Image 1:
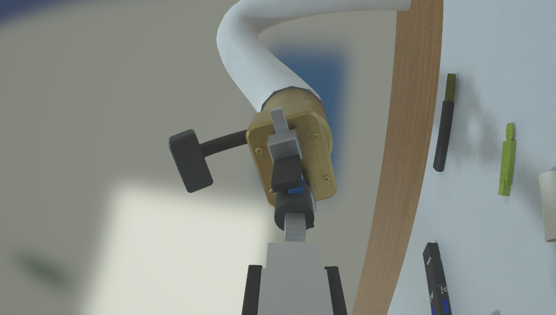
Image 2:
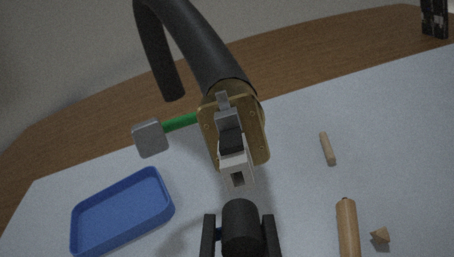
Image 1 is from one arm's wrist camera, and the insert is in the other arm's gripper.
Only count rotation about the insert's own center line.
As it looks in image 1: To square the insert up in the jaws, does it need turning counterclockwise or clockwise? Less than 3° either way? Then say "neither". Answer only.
Counterclockwise
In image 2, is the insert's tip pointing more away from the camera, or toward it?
Away
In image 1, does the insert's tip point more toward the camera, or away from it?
Toward
